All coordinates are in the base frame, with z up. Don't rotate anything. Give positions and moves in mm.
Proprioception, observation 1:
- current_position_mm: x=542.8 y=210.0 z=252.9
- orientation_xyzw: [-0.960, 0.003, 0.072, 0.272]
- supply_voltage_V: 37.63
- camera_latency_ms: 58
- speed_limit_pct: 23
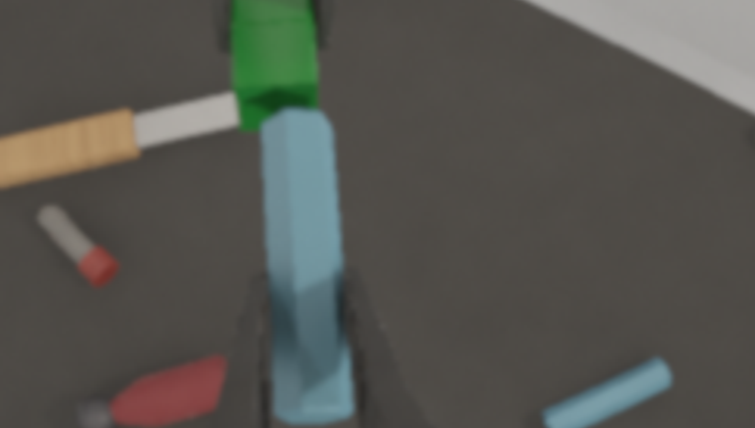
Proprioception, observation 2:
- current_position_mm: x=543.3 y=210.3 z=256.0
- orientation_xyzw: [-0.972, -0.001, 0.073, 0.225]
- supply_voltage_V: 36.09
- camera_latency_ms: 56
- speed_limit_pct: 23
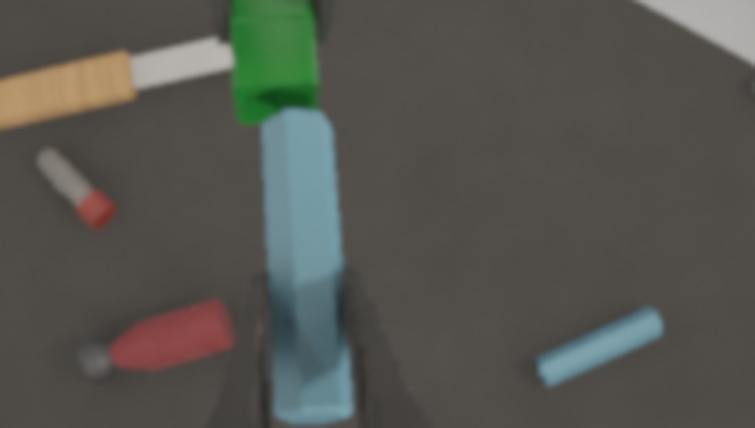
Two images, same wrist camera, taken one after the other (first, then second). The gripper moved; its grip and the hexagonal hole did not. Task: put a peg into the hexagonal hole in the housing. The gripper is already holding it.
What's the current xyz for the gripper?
x=543.3 y=210.3 z=256.0
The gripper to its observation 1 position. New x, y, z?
x=542.8 y=210.0 z=252.9
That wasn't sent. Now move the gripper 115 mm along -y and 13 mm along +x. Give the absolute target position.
x=556.3 y=95.3 z=256.0
